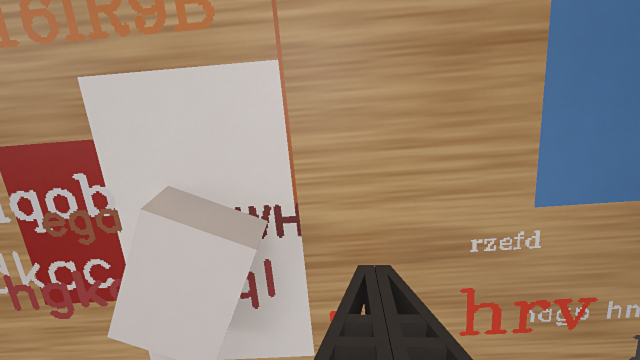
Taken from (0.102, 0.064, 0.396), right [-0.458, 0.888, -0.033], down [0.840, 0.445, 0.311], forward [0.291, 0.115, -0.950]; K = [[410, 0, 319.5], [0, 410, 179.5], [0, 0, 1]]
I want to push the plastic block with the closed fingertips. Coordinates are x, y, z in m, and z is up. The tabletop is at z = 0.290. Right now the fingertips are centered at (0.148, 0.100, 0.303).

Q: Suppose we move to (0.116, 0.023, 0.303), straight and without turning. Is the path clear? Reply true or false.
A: true
